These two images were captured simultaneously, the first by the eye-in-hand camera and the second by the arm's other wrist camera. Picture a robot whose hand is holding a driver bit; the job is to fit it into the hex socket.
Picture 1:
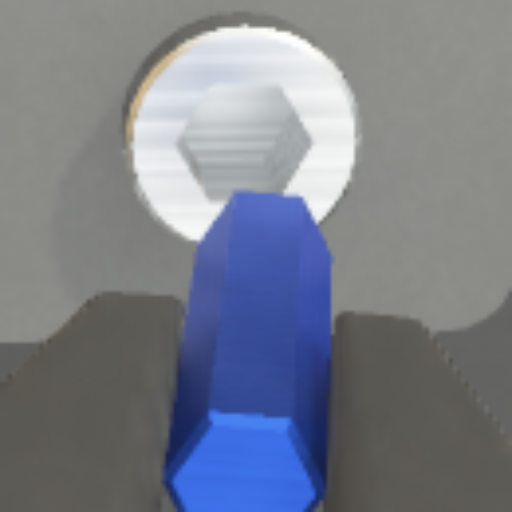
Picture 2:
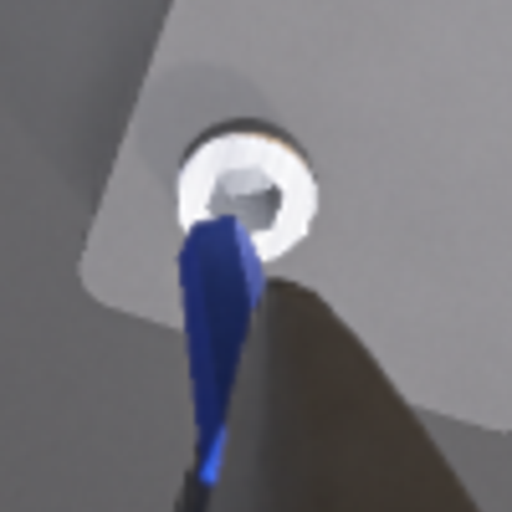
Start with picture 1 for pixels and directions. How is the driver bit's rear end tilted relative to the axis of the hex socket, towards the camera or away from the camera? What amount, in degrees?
towards, 4°
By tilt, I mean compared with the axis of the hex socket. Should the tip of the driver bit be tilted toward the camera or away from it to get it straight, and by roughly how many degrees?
Toward the camera, 4°
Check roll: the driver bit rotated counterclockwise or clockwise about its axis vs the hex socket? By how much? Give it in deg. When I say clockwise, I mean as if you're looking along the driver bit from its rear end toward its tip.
clockwise, 4°
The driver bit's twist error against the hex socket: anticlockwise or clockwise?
The twist error is clockwise.
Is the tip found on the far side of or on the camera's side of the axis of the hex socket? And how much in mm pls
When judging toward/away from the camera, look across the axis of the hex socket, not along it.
far side, 3 mm
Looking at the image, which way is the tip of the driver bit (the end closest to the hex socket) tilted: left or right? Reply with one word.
right
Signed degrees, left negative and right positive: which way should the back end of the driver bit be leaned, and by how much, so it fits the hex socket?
+6°
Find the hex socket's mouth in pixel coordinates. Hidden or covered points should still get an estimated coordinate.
[244, 143]
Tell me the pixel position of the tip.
[264, 247]
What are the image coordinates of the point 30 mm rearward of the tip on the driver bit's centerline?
[250, 417]
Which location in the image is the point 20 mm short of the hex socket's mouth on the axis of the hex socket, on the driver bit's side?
[280, 247]
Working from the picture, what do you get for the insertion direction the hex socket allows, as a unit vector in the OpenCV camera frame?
[-0.09, -0.27, 0.96]
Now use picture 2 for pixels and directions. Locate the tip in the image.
[217, 249]
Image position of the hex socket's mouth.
[245, 201]
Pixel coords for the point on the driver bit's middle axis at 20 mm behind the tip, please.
[233, 346]
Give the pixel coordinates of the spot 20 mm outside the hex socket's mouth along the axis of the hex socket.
[246, 308]
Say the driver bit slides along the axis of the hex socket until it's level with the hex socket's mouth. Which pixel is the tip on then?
[218, 193]
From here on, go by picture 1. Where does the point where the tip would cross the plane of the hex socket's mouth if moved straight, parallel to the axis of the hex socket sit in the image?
[245, 190]
